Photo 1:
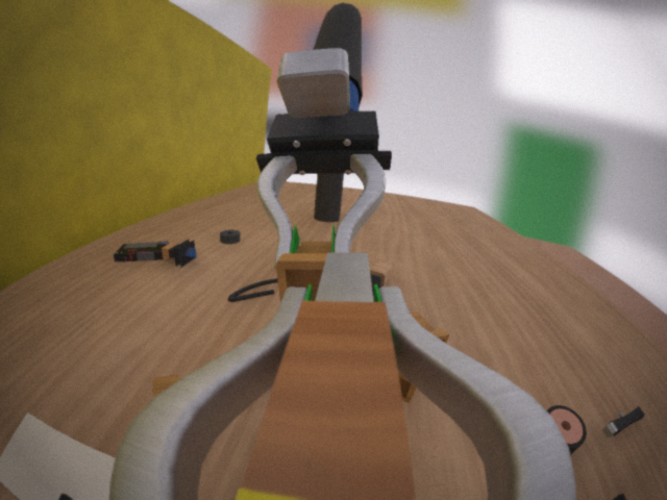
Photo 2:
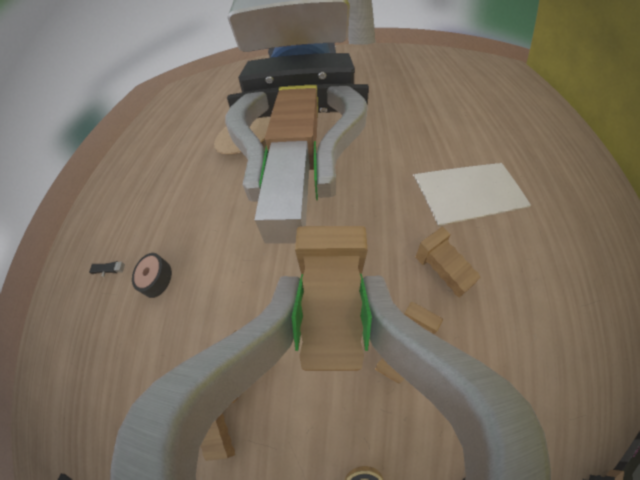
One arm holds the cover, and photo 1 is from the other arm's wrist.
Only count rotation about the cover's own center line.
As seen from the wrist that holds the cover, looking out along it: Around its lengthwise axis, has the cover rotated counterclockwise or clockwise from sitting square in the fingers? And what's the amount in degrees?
0.0°
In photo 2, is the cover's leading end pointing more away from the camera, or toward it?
away
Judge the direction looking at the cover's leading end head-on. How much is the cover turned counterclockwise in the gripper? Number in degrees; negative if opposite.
0.0
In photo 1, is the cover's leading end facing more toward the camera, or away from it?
toward
